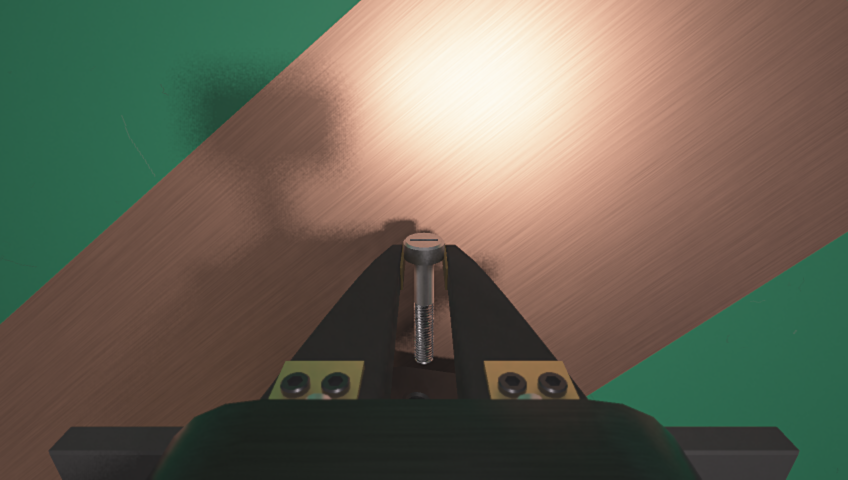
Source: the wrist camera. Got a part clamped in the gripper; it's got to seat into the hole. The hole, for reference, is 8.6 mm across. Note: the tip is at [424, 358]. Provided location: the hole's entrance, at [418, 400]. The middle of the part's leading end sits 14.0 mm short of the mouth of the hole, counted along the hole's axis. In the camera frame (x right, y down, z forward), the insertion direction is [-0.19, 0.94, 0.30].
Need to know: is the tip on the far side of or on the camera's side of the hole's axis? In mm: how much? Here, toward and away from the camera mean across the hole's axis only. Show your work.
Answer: Tip at [424, 358], hole at [418, 400]
Gap along the axis ≈ 14.0 mm
Pushed straight in, it lands at [417, 386]
Its miss has a component of 14.2 px away from the camera
Scale that way ≈ 1.52 px/mm
Offset = 14.2 / 1.52 = 9.3 mm
So: far side, 9.3 mm
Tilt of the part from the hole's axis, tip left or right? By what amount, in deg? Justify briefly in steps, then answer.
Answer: Tip at [424, 358]
50 mm back along its center line: [424, 250]
If it were straight, that would be at [448, 247]
The difference has a component of 22.3 px left
At about 2.64 px/mm, that's 22.3 / 2.64 = 8.4 mm
Its rear end leans asin(8.4 / 50) = 10° that way, so its tip points right
So: right, 10 degrees
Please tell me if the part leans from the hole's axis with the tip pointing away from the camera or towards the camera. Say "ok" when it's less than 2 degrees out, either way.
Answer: away
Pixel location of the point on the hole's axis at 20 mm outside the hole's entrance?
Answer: [428, 359]
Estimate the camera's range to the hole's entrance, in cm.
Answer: 18.4 cm
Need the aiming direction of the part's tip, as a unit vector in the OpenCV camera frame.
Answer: [0.00, 0.92, 0.40]
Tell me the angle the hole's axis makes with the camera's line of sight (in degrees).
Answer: 52 degrees
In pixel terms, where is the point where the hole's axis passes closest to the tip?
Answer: [425, 371]
